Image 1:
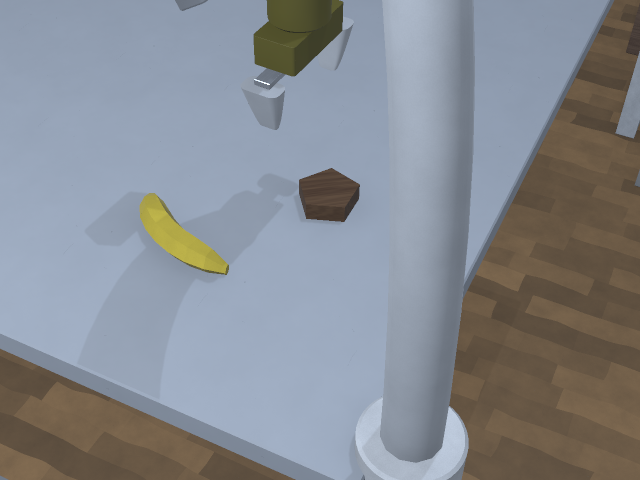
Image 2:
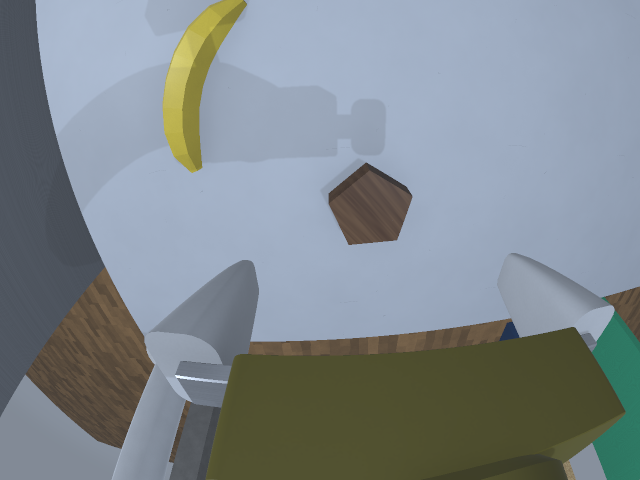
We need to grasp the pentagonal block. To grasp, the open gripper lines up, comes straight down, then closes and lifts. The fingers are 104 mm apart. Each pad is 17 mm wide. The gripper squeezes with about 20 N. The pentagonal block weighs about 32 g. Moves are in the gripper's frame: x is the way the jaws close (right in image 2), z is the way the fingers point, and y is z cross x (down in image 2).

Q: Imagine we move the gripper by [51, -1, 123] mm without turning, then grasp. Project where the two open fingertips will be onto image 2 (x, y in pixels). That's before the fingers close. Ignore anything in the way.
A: [356, 172] and [482, 175]

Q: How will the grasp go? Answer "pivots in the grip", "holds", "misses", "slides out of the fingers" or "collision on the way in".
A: collision on the way in

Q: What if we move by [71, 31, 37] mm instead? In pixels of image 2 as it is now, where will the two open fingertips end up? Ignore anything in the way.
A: [403, 277] and [548, 268]

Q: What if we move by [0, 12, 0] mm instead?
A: [261, 299] and [493, 290]

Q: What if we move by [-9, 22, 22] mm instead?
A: [253, 284] and [456, 279]

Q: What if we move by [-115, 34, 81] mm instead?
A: [142, 245] and [270, 243]
